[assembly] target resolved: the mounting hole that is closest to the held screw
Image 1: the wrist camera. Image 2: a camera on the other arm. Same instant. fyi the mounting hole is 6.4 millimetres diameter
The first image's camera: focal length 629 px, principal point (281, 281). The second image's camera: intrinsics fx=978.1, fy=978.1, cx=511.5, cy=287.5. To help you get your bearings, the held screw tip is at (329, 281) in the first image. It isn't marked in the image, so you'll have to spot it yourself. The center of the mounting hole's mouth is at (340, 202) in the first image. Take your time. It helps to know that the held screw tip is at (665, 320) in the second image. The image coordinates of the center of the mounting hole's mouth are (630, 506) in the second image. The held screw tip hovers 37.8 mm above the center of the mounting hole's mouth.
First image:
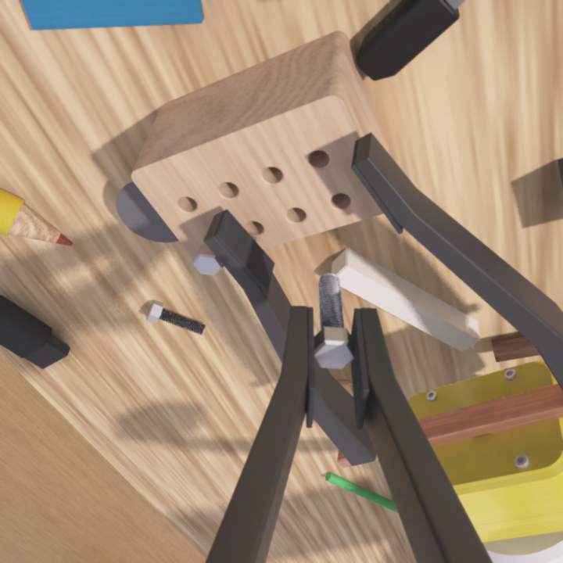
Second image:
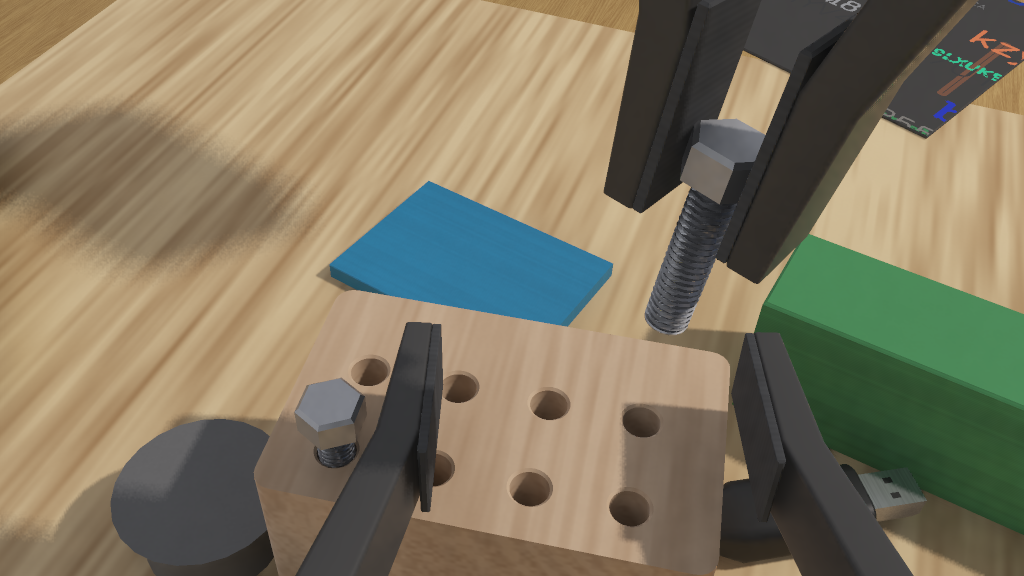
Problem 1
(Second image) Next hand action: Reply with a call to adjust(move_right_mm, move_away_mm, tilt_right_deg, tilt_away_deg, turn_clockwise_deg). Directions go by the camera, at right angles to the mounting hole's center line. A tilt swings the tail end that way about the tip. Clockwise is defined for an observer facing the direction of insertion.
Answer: adjust(0.6, -3.4, -7, -4, 0)
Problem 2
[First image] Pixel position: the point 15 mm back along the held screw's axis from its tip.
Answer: (331, 318)
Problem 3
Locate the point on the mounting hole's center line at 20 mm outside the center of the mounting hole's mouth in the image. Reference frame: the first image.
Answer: (338, 245)
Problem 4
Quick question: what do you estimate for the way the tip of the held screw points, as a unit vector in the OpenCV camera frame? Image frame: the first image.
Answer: [0.02, -0.64, 0.77]
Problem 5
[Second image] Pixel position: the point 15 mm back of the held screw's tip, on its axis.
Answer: (700, 231)
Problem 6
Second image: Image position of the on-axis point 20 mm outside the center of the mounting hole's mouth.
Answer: (647, 426)
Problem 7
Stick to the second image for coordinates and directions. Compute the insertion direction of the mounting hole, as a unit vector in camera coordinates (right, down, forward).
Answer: [-0.04, 0.72, 0.70]
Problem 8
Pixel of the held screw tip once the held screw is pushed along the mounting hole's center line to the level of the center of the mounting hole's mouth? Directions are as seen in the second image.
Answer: (629, 487)
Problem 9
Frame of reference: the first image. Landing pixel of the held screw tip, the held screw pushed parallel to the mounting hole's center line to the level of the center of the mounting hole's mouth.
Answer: (335, 194)
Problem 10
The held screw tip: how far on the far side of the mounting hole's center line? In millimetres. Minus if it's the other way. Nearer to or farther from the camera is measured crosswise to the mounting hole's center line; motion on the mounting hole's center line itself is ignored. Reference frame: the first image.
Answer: -2.9
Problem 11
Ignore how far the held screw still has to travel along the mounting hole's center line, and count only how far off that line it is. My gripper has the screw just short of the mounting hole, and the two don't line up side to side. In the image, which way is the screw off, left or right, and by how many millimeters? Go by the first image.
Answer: Left, 1.8 mm
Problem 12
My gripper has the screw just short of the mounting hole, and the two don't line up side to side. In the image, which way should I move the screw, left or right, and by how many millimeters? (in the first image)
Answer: Right, 1.8 mm
